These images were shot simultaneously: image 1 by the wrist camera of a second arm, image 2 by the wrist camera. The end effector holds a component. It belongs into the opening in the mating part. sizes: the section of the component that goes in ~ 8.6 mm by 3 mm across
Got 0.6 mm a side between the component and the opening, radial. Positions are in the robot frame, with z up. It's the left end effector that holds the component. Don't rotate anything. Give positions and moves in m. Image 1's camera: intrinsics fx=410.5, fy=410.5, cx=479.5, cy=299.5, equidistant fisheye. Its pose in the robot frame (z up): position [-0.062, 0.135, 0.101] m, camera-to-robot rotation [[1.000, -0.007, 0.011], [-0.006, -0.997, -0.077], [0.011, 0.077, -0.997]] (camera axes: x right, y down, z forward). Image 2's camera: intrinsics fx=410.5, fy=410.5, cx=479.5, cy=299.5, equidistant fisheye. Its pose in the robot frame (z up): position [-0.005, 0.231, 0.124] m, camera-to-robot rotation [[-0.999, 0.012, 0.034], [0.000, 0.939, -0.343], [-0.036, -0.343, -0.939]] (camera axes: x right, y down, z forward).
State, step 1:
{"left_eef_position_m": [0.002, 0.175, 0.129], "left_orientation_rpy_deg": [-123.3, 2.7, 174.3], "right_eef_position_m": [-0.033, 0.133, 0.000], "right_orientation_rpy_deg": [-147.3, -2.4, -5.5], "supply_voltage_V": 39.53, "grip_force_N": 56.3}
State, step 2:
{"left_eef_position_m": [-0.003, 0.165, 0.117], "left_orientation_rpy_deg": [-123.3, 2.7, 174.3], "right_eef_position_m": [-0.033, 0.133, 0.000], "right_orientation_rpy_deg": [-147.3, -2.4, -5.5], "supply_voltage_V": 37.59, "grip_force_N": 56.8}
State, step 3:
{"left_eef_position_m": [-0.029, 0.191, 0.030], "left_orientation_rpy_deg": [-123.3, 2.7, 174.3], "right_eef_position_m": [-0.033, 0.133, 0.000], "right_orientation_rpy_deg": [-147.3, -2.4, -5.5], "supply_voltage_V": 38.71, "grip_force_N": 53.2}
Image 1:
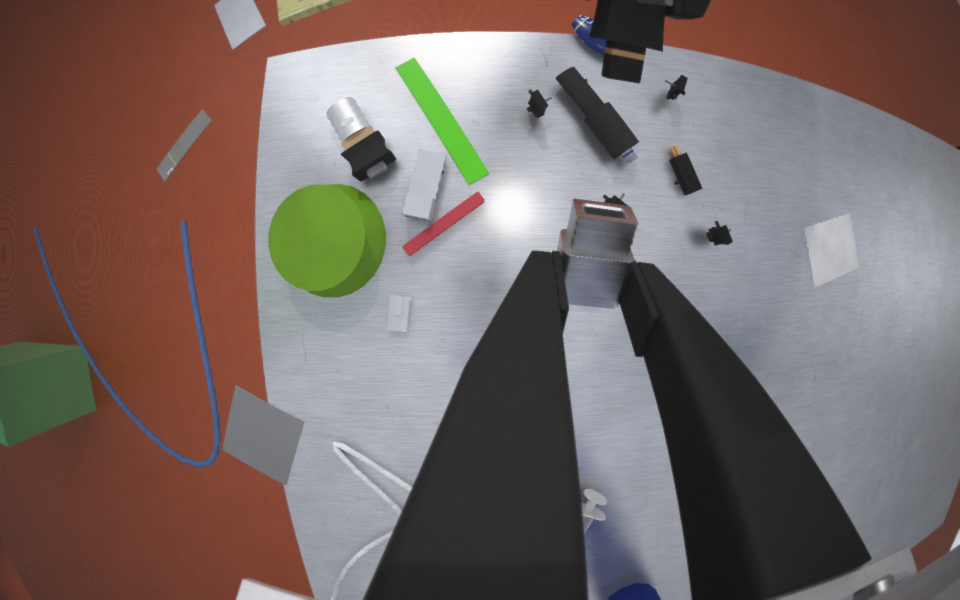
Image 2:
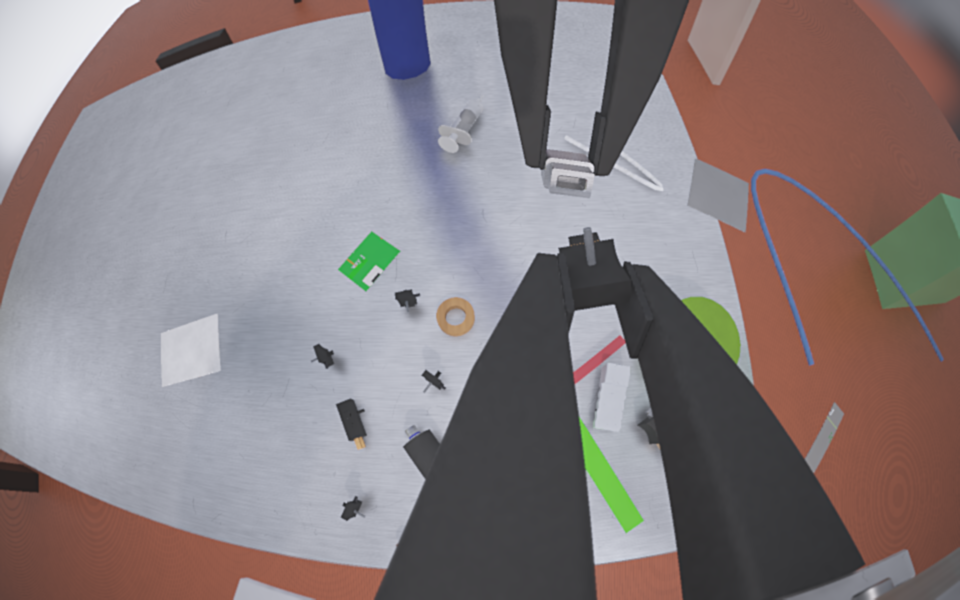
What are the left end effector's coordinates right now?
[-0.029, 0.191, 0.030]
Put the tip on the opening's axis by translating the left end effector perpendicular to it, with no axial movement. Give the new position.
[-0.029, 0.187, 0.036]
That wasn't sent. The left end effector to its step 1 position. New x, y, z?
[0.002, 0.175, 0.129]
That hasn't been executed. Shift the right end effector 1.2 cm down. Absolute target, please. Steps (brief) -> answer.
Now at [-0.033, 0.133, 0.000]
Move by [0.000, 0.000, -0.012]
x: -0.033 + 0.000 = -0.033
y: 0.133 + 0.000 = 0.133
z: 0.000 - 0.012 = -0.012
Final answer: [-0.033, 0.133, -0.012]
